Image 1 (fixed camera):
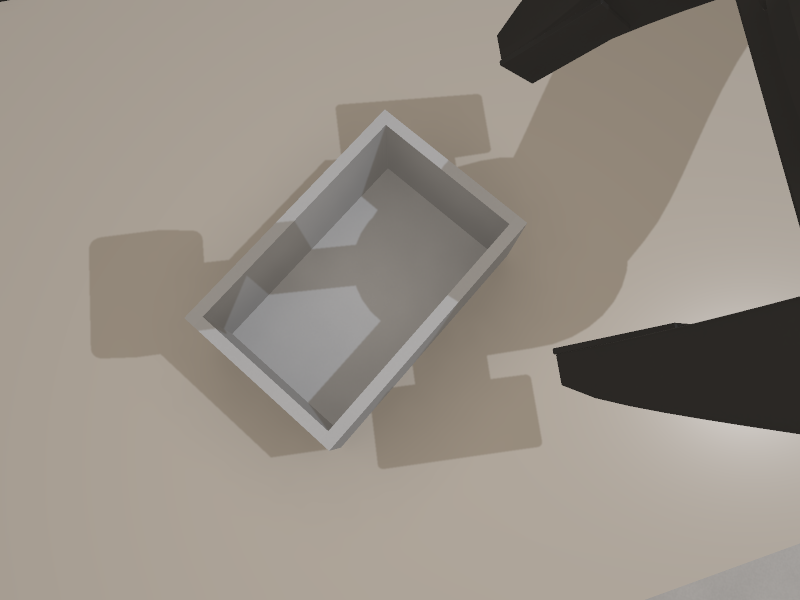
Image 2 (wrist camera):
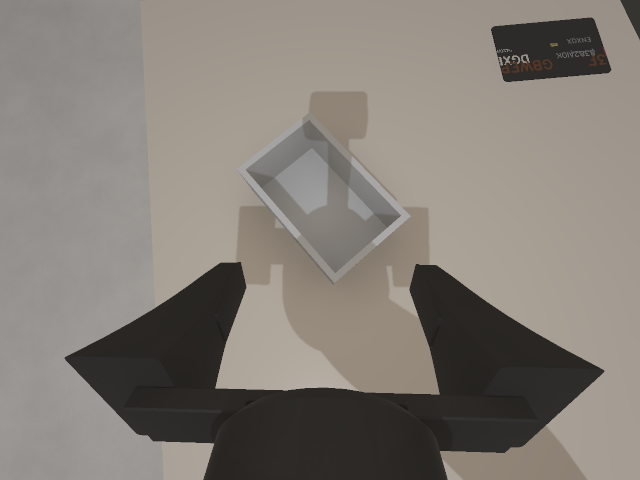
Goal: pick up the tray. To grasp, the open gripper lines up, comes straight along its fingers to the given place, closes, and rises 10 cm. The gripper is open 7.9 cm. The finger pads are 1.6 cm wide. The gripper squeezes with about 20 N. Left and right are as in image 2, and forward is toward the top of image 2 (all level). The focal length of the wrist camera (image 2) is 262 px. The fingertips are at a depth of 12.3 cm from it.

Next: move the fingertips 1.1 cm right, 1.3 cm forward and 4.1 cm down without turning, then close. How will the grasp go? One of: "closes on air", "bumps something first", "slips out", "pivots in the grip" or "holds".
slips out

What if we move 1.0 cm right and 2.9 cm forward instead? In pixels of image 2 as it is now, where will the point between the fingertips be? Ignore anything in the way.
[347, 217]

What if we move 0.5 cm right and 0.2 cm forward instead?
[337, 271]
